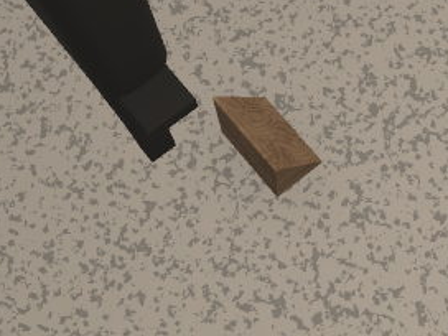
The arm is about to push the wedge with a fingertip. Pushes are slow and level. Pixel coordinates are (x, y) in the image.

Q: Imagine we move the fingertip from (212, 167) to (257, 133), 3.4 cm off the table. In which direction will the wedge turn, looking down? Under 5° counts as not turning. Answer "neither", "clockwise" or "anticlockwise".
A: neither
